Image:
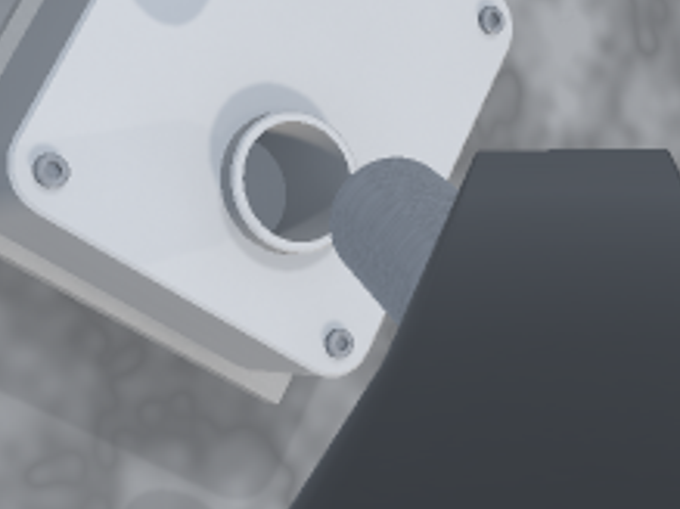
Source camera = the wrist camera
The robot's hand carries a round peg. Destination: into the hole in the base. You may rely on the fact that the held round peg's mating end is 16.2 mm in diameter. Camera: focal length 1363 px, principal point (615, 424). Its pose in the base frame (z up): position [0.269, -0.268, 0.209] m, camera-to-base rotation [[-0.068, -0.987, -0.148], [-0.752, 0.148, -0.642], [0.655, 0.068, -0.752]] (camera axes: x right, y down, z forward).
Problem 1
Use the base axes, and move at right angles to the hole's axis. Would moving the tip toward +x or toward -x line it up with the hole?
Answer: +x
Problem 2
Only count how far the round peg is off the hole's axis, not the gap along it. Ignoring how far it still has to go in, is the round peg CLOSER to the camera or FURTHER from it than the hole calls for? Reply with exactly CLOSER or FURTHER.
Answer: CLOSER
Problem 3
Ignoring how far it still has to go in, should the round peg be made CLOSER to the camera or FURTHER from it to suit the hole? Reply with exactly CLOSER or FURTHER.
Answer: FURTHER
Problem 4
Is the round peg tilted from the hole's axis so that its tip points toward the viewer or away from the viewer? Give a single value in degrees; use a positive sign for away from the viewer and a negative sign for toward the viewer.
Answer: 17
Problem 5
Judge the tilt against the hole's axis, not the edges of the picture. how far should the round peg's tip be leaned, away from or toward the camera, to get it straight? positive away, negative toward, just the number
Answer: -17°
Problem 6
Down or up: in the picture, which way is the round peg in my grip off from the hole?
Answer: down
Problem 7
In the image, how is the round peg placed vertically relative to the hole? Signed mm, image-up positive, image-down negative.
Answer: -6 mm
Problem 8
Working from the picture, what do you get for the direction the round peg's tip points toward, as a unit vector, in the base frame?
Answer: [0.30, -0.26, -0.92]
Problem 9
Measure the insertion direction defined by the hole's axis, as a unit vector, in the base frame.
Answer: [0.00, 0.00, -1.00]
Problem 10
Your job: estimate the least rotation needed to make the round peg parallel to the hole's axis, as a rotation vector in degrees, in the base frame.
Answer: [15, 18, 0]
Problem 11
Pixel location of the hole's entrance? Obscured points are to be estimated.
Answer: (298, 182)
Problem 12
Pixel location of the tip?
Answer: (393, 221)
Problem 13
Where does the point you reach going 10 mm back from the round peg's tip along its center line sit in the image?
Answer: (418, 244)
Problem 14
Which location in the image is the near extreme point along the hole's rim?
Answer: (243, 187)
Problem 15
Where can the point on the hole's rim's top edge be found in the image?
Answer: (289, 121)
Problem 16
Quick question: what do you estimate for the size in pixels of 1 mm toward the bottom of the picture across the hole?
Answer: 7.2
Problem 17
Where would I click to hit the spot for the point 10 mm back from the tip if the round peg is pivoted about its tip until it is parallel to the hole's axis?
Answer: (438, 217)
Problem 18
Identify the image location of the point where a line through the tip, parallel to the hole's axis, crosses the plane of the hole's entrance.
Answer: (288, 230)
